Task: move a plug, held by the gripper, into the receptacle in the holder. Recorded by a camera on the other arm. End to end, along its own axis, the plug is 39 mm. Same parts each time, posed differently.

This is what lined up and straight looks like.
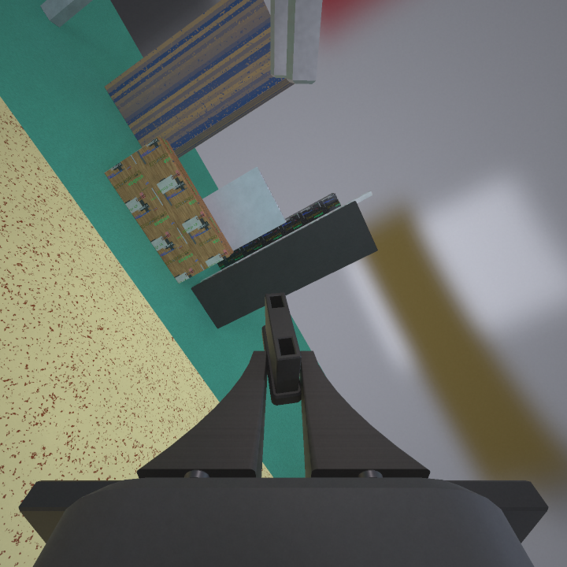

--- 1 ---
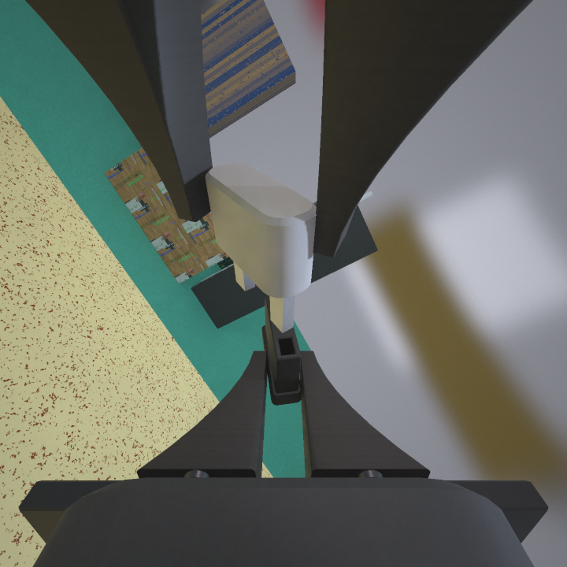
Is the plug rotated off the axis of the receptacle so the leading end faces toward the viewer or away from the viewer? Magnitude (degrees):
away, 4°
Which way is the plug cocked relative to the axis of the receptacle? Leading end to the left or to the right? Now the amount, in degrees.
right, 1°
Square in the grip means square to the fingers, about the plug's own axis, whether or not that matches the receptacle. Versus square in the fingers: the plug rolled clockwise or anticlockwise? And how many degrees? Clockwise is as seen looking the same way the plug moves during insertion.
clockwise, 31°
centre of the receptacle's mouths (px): [281, 321]
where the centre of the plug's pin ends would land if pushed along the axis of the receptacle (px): [262, 324]
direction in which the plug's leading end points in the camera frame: [-0.01, 0.75, 0.66]

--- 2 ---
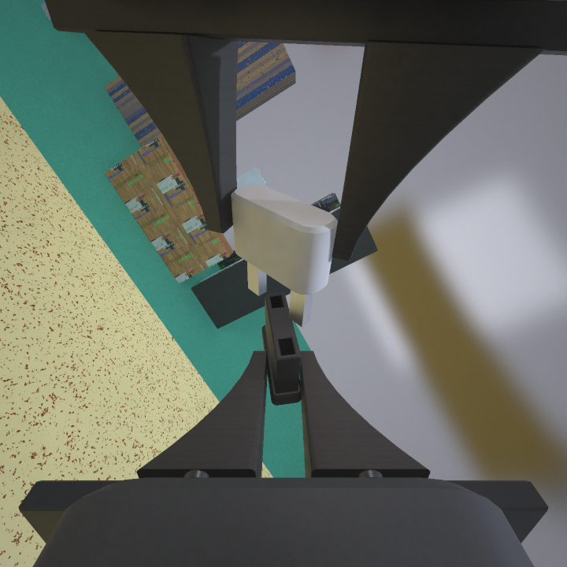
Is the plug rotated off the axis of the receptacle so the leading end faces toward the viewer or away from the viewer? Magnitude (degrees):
away, 1°
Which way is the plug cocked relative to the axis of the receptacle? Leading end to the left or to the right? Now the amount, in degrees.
left, 1°
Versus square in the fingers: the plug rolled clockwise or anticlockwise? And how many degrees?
clockwise, 25°
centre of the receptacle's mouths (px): [281, 321]
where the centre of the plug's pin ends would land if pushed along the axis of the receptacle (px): [276, 306]
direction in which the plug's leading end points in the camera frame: [-0.04, 0.79, 0.62]

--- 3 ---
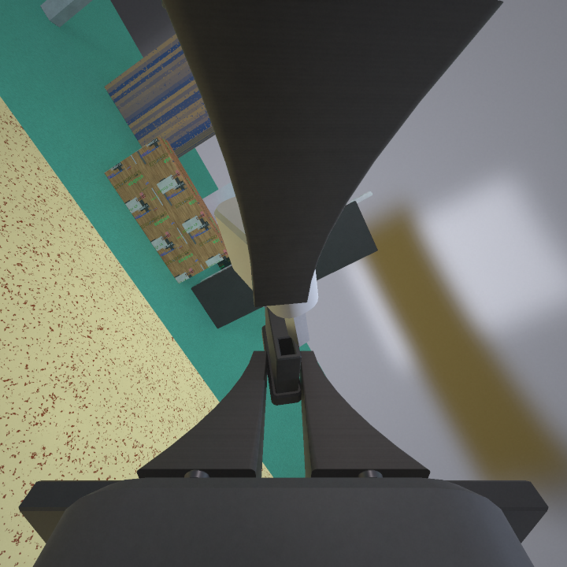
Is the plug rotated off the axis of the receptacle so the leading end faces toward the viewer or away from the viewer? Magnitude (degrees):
away, 4°
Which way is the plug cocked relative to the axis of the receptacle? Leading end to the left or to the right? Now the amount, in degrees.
right, 10°
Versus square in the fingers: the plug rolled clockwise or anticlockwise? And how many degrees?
anticlockwise, 23°
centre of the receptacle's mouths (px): [281, 321]
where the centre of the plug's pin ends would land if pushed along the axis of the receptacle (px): [280, 321]
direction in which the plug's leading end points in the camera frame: [0.15, 0.74, 0.66]

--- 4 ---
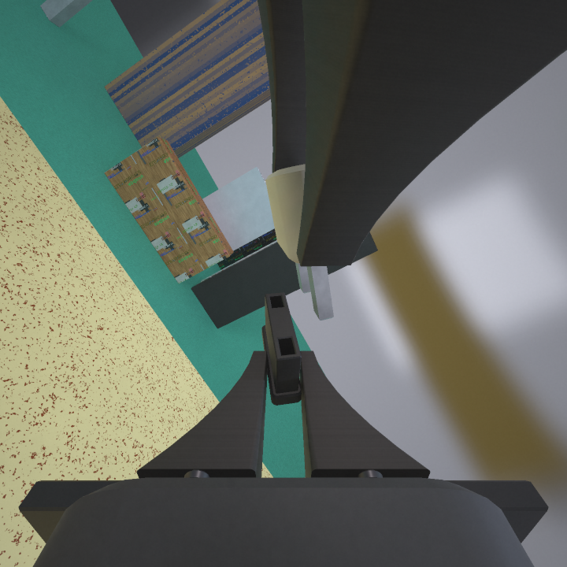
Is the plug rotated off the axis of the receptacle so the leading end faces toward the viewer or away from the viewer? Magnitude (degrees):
toward, 17°
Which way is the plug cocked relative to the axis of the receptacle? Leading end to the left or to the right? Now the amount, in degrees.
right, 14°
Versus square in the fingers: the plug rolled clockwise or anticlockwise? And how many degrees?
anticlockwise, 3°
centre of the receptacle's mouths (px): [281, 321]
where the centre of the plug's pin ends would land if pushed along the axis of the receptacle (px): [311, 329]
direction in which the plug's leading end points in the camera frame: [0.18, 0.93, 0.32]
